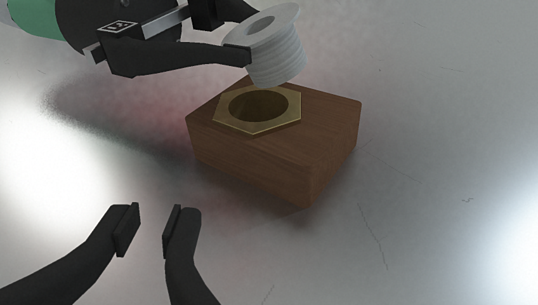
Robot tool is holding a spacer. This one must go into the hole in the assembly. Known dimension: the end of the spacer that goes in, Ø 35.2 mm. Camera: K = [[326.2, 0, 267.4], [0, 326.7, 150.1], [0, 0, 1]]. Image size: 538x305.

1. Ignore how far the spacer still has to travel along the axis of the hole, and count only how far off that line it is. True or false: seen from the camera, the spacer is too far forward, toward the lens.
False
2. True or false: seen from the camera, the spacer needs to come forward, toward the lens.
True
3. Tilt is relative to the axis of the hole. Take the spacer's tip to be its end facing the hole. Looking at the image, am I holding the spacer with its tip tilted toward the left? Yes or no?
No
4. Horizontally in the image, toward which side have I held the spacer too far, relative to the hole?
The right.
